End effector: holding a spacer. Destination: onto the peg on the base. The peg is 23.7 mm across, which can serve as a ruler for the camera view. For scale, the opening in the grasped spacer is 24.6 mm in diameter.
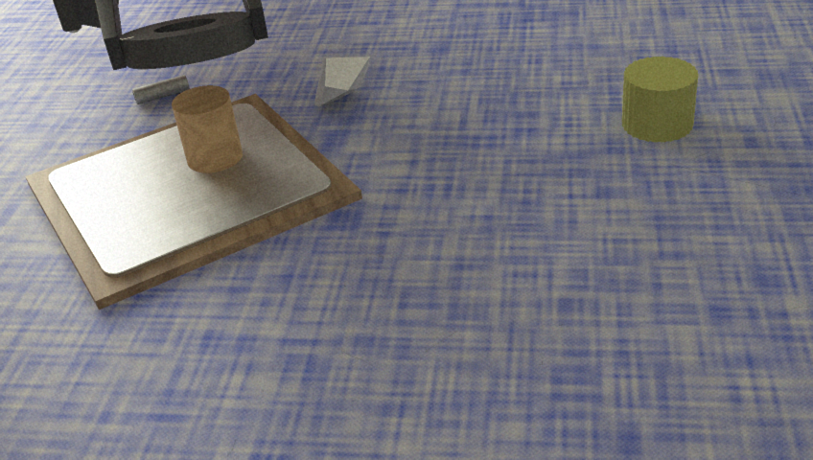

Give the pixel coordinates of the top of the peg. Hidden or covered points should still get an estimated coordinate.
(200, 99)
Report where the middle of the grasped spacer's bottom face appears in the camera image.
(191, 53)
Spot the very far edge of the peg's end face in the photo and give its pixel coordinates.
(197, 86)
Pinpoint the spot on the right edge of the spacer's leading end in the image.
(254, 41)
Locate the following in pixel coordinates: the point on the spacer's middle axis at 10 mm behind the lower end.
(185, 28)
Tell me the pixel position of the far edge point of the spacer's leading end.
(188, 44)
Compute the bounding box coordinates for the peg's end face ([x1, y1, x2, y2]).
[171, 85, 229, 114]
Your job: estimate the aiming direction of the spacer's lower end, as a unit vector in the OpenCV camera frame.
[0.15, 0.92, 0.36]
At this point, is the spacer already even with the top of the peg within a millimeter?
No
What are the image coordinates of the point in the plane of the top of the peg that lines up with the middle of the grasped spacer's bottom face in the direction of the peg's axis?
(202, 99)
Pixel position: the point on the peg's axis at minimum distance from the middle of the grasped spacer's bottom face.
(189, 53)
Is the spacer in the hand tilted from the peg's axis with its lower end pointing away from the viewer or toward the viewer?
Toward
